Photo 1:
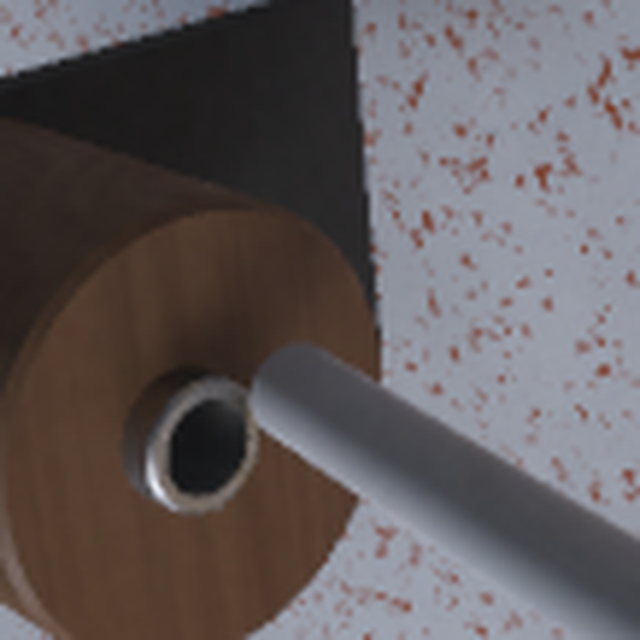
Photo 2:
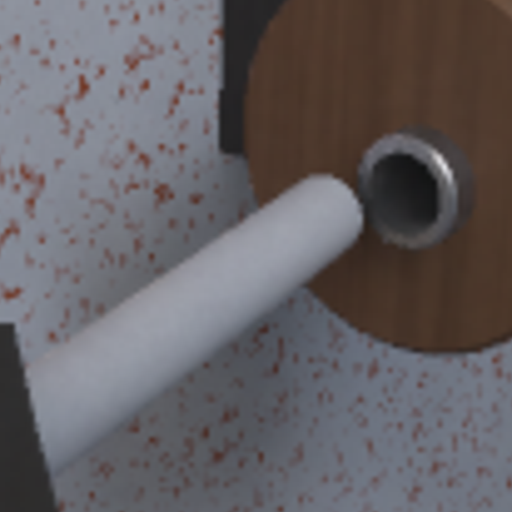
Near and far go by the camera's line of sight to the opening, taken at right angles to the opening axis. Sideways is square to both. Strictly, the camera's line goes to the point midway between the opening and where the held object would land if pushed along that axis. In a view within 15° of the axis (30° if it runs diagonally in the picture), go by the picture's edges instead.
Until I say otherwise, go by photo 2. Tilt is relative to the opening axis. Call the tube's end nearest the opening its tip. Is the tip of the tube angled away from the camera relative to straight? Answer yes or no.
yes
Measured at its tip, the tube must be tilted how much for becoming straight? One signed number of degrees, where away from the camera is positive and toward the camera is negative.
-8°
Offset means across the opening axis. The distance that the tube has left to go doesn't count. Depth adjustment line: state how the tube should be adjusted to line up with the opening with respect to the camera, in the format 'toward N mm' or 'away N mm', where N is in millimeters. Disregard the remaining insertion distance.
toward 7.9 mm
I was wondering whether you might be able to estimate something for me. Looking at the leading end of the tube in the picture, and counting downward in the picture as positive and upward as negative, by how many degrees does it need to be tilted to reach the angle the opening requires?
+5°
